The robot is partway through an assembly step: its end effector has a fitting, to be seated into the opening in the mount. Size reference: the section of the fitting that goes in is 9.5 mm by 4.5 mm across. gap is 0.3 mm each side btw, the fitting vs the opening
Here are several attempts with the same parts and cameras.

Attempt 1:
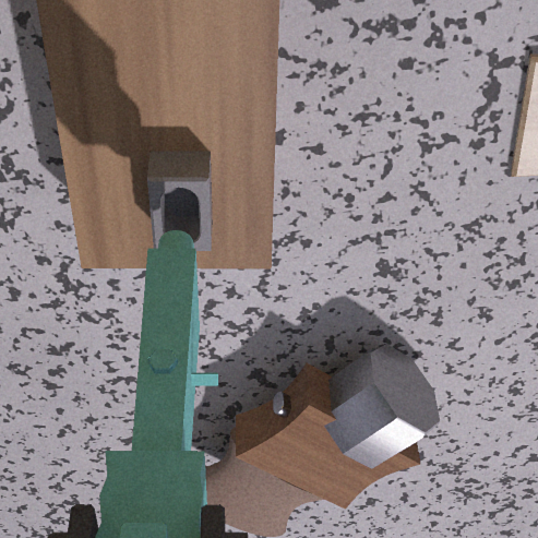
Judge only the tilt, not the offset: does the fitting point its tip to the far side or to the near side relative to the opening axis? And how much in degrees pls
0°
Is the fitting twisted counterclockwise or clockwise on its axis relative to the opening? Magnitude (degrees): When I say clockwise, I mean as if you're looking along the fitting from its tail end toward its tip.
0°
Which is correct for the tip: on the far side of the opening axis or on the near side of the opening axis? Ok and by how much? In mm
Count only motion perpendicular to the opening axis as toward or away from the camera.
0.0 mm
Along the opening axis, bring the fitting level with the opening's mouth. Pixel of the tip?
(180, 217)

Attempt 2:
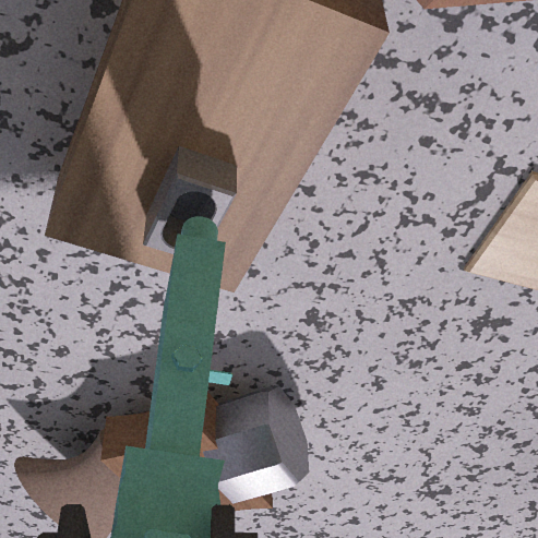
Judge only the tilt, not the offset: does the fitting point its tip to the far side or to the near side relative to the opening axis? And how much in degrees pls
4° to the near side
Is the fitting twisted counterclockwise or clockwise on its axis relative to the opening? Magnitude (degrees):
12° counterclockwise
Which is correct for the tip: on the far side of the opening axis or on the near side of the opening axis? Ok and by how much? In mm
0.4 mm to the far side
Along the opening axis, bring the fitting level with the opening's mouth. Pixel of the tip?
(198, 225)

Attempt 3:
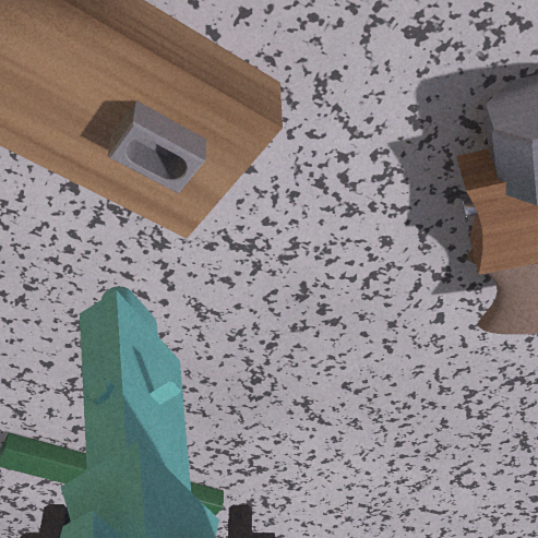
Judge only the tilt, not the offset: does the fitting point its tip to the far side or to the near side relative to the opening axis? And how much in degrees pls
13° to the far side
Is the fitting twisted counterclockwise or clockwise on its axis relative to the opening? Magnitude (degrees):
24° clockwise
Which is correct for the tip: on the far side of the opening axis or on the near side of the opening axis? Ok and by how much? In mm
2.6 mm to the far side
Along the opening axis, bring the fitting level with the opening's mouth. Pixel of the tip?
(146, 172)
